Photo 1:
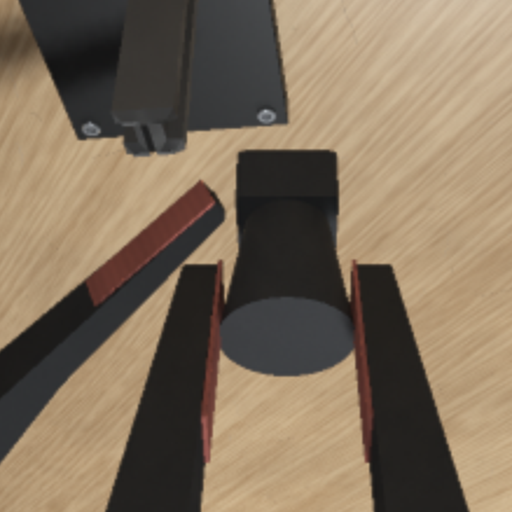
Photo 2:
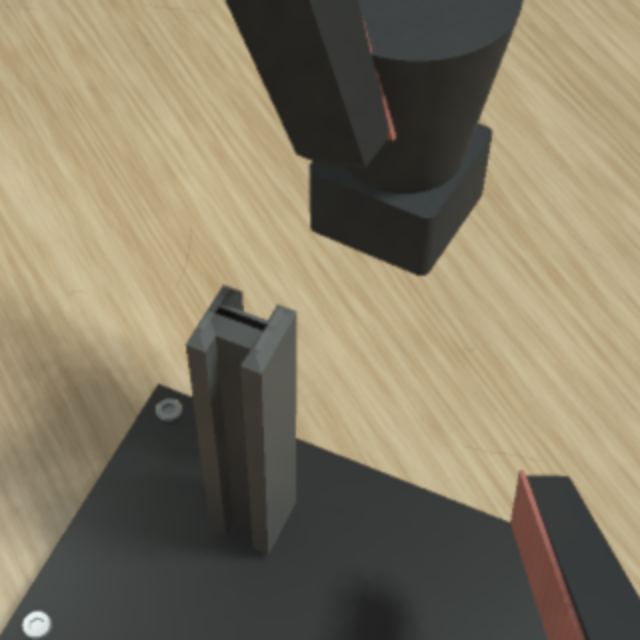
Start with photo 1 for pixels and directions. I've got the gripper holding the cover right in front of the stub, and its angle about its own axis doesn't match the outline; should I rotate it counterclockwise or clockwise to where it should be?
Rotate it 6° counterclockwise.

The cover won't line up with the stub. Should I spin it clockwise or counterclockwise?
Spin it 6° counterclockwise.

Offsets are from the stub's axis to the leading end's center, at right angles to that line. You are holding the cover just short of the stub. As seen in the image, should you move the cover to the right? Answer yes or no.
No

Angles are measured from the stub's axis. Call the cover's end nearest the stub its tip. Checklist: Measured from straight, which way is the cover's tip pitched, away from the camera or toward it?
The tip is pitched 2° away from the camera.

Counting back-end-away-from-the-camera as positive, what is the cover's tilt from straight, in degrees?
-2 degrees

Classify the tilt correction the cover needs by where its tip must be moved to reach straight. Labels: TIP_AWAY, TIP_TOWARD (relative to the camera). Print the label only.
TIP_TOWARD

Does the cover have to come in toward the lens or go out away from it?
in

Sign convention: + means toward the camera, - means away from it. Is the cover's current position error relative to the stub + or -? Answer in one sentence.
The error is -.
